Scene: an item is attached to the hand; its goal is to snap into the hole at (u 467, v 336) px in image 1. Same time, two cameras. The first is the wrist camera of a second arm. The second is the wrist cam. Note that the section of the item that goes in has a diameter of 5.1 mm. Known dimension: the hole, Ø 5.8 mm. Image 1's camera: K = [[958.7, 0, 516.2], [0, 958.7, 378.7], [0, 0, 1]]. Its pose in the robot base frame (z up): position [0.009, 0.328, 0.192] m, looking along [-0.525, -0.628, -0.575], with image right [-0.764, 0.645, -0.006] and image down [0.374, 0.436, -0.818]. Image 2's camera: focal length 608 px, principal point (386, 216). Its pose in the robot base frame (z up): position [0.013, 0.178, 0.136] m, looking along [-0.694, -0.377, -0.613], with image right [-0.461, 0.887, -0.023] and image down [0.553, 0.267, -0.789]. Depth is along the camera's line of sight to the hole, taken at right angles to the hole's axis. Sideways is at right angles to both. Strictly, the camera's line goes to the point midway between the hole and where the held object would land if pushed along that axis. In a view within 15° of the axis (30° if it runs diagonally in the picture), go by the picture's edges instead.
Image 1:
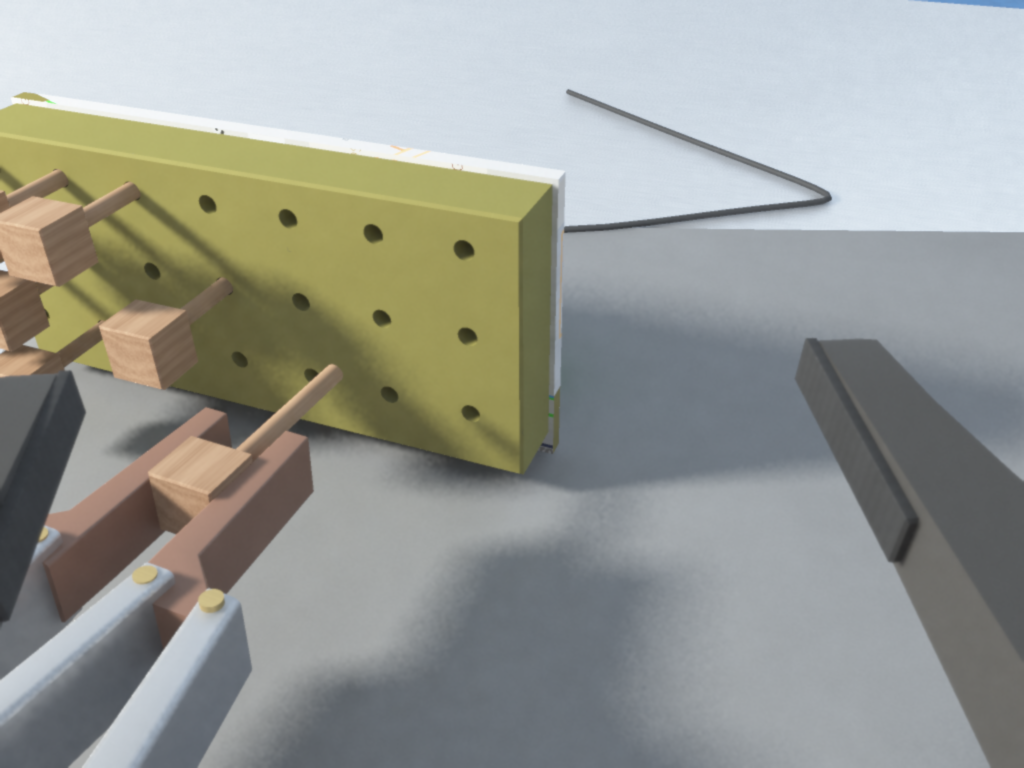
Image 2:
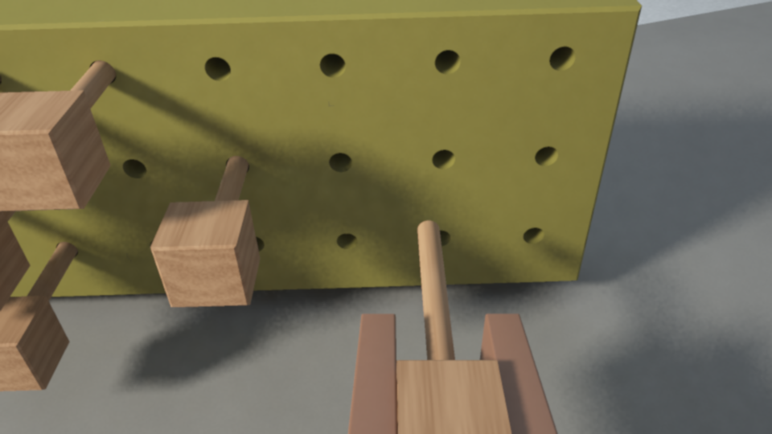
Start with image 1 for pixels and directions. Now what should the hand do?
Swing the item's back end 3° to the right, pivoting on its tip. Shift the item 20.3 mm to the right and 24.6 mm toward the viewer. Then slide it straight in.
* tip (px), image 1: (334, 372)
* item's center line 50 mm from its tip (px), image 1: (218, 479)
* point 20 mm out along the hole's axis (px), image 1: (435, 376)
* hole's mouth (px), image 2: (546, 156)
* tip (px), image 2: (428, 229)
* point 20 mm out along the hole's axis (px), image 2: (566, 203)
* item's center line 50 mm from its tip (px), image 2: (445, 405)
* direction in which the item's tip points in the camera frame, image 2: [0.00, -0.57, 0.82]
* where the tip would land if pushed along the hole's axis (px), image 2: (423, 184)
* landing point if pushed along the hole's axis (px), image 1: (368, 337)
